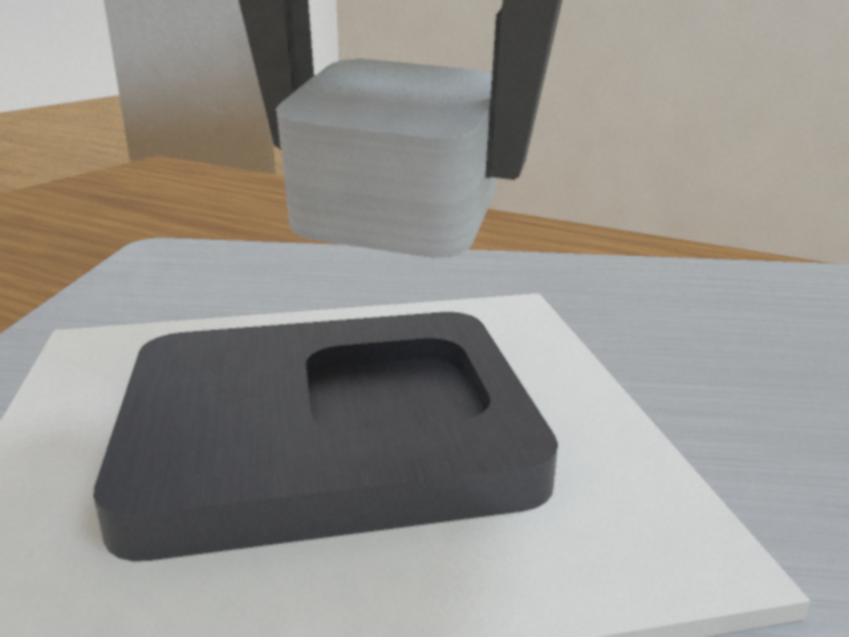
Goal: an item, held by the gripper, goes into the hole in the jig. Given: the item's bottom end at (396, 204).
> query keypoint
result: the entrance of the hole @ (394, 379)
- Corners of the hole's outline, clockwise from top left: (303, 348), (456, 335), (500, 415), (313, 435)
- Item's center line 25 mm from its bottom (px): (395, 109)
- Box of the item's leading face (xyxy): [277, 158, 501, 263]
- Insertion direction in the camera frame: [-0.01, 0.91, 0.42]
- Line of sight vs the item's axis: 63 degrees
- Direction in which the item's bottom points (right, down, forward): [-0.01, 0.81, 0.59]
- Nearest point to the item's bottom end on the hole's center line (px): (391, 195)
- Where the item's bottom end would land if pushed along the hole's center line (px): (398, 395)
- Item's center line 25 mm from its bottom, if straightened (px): (395, 104)
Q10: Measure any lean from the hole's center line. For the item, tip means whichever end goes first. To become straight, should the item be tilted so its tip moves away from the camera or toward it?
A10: It should be tilted so its tip moves toward the camera.
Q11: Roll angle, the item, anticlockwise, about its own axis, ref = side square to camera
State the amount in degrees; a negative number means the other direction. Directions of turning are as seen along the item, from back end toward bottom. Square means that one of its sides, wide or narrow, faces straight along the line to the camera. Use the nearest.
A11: -17
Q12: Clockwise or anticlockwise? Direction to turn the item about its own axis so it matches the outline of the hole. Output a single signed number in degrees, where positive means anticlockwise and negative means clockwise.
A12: 27
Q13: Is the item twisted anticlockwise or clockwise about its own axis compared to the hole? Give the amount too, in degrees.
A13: Clockwise, 27 degrees
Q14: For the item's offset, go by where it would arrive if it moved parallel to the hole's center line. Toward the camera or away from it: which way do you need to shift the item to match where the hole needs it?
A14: Away
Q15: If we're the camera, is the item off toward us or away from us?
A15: toward us
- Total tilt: 12 degrees
